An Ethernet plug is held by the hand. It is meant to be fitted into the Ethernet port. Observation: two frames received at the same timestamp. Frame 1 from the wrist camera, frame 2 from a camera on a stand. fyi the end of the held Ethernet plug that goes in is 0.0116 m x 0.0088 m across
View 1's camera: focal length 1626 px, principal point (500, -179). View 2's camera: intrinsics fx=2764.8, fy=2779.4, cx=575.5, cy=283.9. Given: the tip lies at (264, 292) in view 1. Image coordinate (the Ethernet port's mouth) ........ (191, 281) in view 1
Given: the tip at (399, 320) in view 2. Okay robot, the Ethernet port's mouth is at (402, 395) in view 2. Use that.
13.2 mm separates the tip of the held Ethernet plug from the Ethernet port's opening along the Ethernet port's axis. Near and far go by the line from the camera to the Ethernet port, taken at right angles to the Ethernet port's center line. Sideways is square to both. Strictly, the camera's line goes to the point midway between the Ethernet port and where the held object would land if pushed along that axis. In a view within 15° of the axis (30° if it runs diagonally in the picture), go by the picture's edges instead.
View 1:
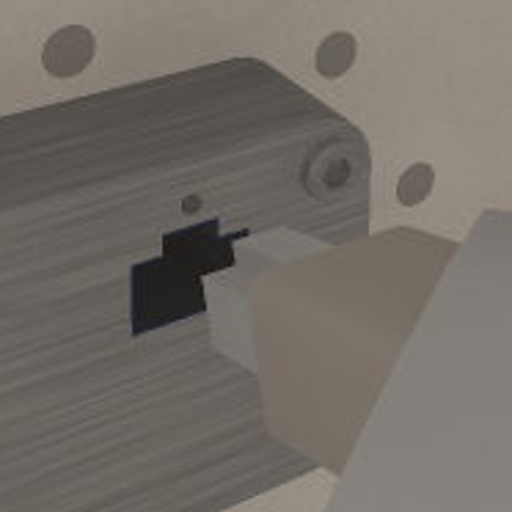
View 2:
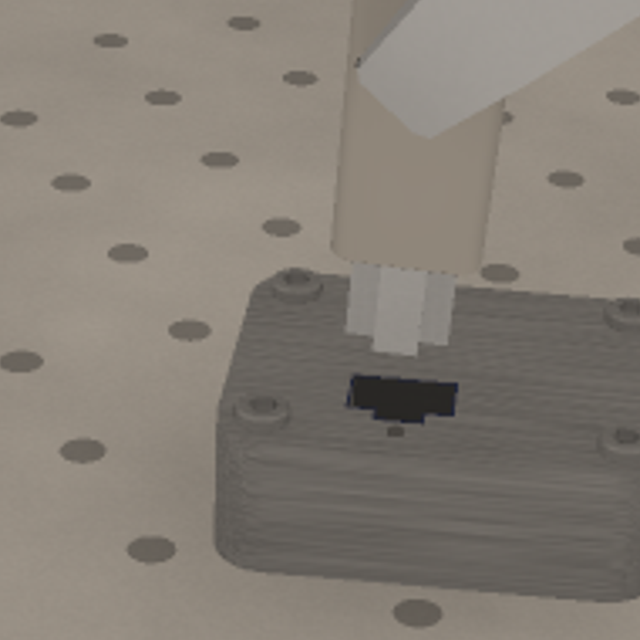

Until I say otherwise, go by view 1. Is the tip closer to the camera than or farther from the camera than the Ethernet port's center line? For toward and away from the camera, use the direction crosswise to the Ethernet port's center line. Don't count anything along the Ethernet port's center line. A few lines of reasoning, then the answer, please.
View 1: tip at (264, 292), Ethernet port at (191, 281)
View 2: tip at (399, 320), Ethernet port at (402, 395)
Let g be the gap along the axis, d the offset away from view 1's camera, and s the offset downward in view 1
s ≈ -3.8 mm
In view 1 it looks 5.6 mm out along the axis: 0.66 g + 0.75 d + 0.01 s = 5.6
In view 2 it looks -0.9 mm across the axis (right is positive): -0.56 d + 0.83 s = -0.9
Solving: g = 13.1 mm, d = -4.0 mm
Answer: Closer

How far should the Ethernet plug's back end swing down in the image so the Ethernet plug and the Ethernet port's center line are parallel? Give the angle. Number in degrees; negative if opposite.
8

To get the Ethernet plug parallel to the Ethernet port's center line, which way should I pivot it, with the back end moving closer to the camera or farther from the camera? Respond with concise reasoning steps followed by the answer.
Tip at (264, 292)
20 mm back along its center line: (372, 342)
If it were straight, that would be at (389, 405)
The difference has a component of 45.4 px closer to the camera
At about 8.34 px/mm, that's 45.4 / 8.34 = 5.4 mm
Its back end leans asin(5.4 / 20) = 16° that way, so its tip points farther from the camera
Answer: Farther
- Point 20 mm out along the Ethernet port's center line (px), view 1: (298, 384)
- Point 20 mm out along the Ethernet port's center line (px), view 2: (411, 244)
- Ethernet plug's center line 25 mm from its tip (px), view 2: (418, 160)
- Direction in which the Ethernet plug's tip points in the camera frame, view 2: [-0.13, 0.69, 0.71]
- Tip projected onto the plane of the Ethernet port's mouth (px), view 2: (393, 419)
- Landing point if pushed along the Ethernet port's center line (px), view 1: (195, 229)
